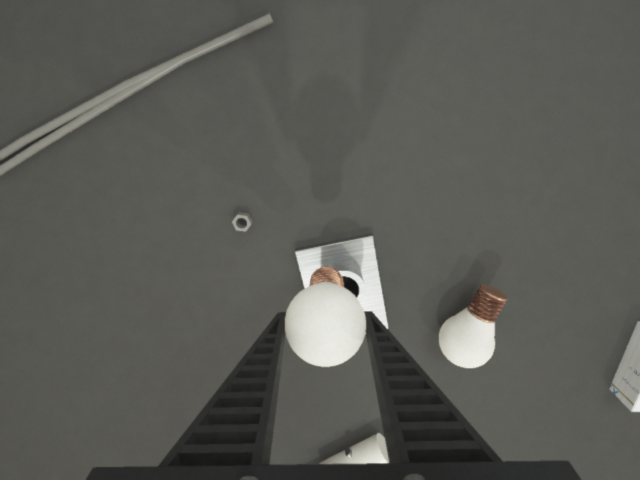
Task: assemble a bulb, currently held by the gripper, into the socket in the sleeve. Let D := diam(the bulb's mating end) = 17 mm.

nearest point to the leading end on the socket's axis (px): (345, 306)
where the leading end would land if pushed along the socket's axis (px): (325, 266)
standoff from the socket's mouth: 16.2 mm
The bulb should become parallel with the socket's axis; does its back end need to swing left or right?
right
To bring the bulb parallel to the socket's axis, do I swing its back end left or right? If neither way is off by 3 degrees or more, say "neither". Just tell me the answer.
neither
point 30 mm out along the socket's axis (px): (347, 322)
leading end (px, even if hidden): (326, 281)
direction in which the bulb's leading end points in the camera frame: [0.03, -0.35, 0.93]
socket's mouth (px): (342, 290)
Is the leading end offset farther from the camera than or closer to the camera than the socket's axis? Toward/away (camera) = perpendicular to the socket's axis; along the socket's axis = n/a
closer
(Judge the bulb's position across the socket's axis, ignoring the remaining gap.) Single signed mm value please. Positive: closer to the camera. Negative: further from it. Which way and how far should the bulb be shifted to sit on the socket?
-15.9
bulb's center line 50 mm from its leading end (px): (324, 344)
